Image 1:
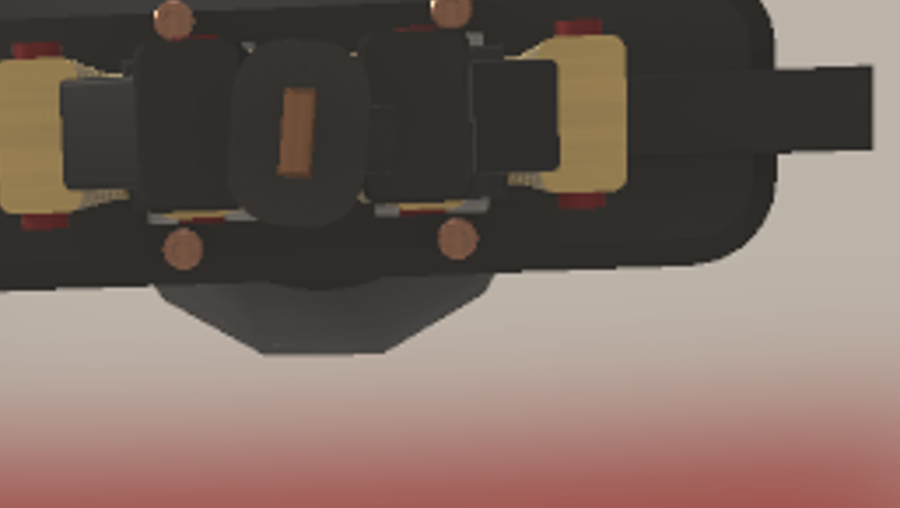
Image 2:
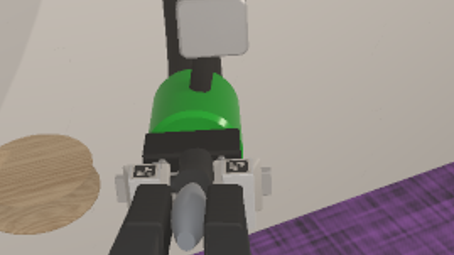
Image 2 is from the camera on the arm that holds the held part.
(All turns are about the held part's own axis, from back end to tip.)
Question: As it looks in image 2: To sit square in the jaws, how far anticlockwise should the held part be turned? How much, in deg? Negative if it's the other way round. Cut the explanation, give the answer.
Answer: -6

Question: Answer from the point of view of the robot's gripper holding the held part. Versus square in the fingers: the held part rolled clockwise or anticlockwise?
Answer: anticlockwise

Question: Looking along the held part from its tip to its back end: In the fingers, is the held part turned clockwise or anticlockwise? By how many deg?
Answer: clockwise, 6 degrees
